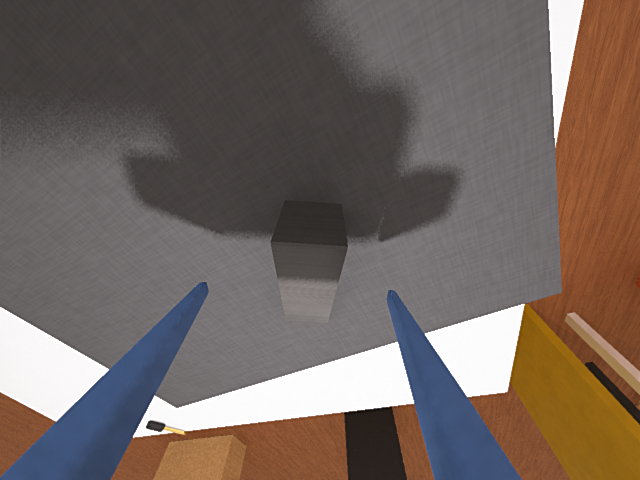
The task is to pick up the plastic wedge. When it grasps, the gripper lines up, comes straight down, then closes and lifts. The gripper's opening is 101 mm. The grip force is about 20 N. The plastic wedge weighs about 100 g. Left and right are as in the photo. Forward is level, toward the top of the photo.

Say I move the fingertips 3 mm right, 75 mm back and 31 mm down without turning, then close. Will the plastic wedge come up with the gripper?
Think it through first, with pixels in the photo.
Open fingertips: (248, 328) and (369, 333)
Their height above the table: 16 mm
Way in: clear.
Between the pads: nothing. They close 9 mm short of it.
Answer: No.
